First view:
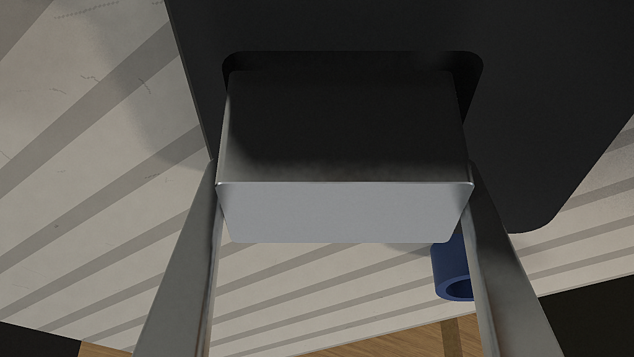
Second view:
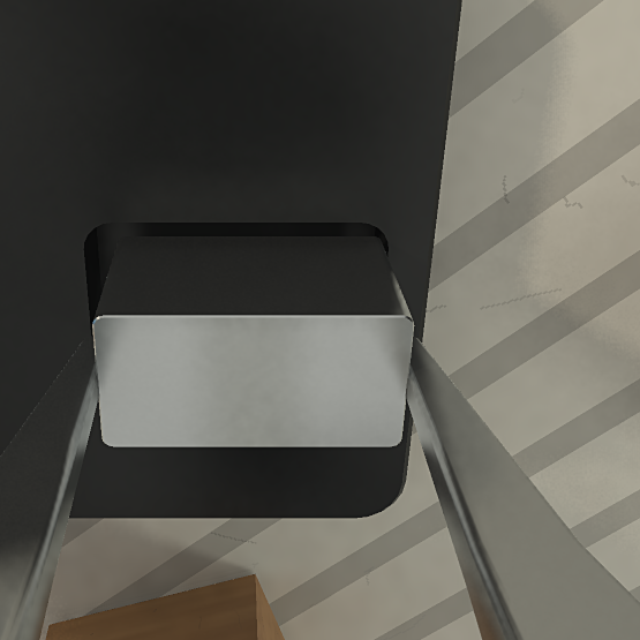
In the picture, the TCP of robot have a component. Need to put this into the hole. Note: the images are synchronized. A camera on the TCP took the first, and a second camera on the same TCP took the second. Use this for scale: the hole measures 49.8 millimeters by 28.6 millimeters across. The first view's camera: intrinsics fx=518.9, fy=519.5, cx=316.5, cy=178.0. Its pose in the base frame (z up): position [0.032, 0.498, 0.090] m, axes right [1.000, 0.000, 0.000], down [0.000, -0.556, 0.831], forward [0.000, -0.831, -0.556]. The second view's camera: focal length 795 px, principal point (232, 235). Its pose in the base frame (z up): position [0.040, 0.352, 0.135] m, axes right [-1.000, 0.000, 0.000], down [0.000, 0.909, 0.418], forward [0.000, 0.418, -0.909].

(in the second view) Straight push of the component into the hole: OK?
Yes. It's lined up and straight, so guide it straight in.
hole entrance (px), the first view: (349, 103)
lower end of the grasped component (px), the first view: (339, 108)
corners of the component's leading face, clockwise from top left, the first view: (228, 69), (454, 69), (432, 140), (241, 140)
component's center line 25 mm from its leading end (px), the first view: (342, 212)
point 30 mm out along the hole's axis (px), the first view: (355, 233)
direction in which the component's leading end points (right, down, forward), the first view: [0.00, -0.83, 0.55]
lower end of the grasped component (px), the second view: (249, 294)
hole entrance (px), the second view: (236, 300)
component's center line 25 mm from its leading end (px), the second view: (252, 381)
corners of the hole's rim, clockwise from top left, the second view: (81, 222), (390, 222), (377, 371), (94, 371)
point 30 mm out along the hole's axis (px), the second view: (236, 410)
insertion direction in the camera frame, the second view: [0.00, -0.42, 0.91]
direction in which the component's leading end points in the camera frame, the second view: [0.00, -0.42, 0.91]
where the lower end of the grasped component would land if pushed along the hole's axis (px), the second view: (249, 294)
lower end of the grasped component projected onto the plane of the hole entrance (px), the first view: (338, 107)
